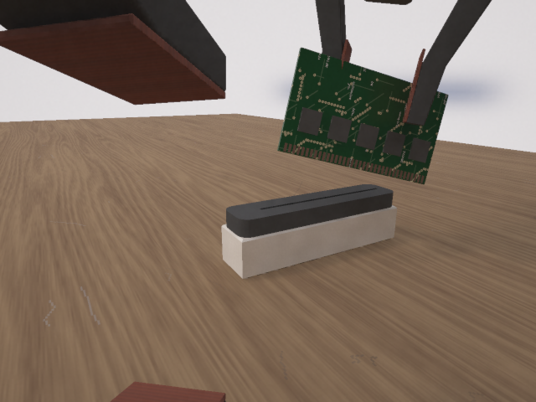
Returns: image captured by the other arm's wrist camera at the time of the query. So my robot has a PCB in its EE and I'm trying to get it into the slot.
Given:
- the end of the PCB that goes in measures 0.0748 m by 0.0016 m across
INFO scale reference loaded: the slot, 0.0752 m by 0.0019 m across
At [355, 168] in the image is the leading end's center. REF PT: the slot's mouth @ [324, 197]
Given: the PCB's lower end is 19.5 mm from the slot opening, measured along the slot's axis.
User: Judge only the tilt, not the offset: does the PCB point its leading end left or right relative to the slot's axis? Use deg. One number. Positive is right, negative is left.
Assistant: -9.9
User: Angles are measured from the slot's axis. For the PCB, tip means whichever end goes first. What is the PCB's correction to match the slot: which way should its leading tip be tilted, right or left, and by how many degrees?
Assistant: Right, 9.9 degrees
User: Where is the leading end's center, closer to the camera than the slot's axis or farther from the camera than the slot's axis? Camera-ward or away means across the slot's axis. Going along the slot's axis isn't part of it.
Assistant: Closer
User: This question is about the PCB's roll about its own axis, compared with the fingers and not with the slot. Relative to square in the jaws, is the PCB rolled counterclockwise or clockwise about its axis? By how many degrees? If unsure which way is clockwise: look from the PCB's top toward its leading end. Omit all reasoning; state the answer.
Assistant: 31.8° counterclockwise
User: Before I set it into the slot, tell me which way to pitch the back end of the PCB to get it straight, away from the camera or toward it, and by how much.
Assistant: Toward the camera by 12.9°
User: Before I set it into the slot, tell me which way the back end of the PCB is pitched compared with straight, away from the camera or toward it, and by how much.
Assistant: Away from the camera by 12.9°
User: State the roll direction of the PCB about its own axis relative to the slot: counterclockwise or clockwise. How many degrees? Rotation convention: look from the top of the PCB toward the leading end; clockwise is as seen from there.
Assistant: 16.0° clockwise
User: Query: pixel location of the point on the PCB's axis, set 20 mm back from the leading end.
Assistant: [366, 124]
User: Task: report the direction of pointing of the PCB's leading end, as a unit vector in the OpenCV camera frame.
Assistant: [-0.22, 0.97, 0.11]
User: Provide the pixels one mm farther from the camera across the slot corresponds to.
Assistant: 0.6
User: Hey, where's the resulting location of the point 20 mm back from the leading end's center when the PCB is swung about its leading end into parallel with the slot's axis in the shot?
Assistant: [358, 123]
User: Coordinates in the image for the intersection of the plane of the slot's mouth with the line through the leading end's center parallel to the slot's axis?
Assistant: [352, 209]
